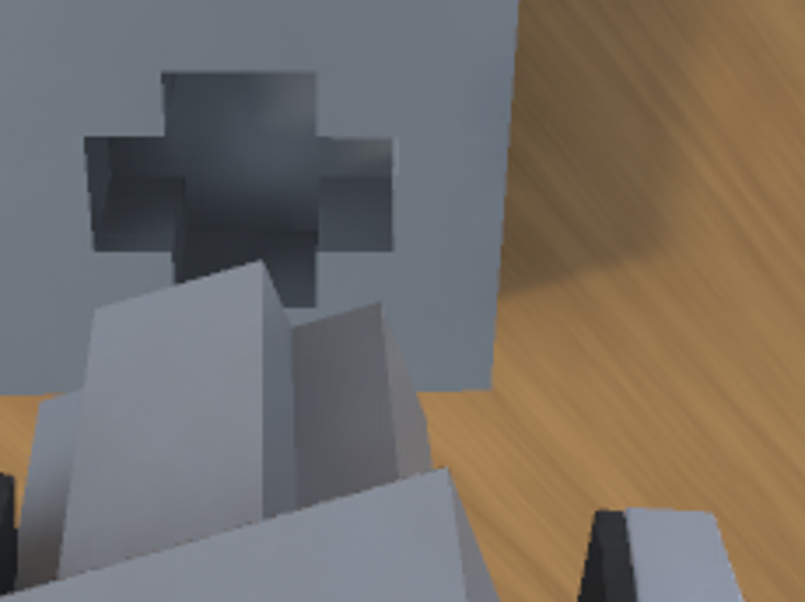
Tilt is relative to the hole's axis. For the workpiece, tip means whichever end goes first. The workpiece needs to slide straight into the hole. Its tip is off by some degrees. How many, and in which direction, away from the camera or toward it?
2.5 degrees, away from the camera.
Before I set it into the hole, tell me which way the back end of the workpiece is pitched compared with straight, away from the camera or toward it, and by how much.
Toward the camera by 2.5°
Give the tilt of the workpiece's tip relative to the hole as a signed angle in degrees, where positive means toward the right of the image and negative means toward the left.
-3.7°
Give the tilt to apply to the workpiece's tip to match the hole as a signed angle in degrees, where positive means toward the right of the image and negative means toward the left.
+3.7°
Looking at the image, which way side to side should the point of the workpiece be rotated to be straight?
Right
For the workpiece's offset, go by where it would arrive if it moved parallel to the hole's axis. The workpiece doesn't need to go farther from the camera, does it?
No, it doesn't.
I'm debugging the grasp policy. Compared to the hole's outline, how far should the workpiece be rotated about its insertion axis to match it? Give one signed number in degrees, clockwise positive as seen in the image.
17.3°
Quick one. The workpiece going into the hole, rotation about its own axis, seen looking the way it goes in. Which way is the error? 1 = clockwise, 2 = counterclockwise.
2
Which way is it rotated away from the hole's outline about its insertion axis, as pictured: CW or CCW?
CCW
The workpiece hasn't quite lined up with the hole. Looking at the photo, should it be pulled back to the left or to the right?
It should be pulled back to the left.
